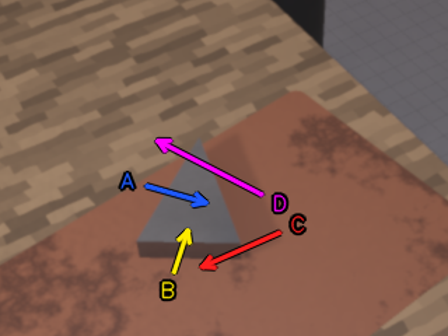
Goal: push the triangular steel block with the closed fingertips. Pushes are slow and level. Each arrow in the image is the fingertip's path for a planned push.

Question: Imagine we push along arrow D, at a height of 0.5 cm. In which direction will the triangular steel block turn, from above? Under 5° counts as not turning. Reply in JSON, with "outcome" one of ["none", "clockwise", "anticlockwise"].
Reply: {"outcome": "anticlockwise"}
